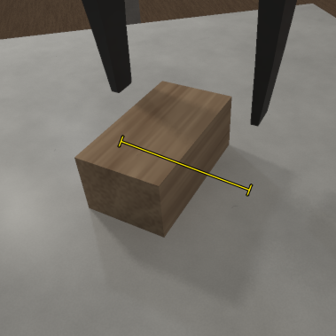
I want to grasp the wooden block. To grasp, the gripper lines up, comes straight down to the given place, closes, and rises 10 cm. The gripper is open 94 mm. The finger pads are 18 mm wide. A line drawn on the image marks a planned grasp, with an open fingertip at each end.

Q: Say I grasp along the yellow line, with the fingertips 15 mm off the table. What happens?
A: It's held firmly, and lifts cleanly.
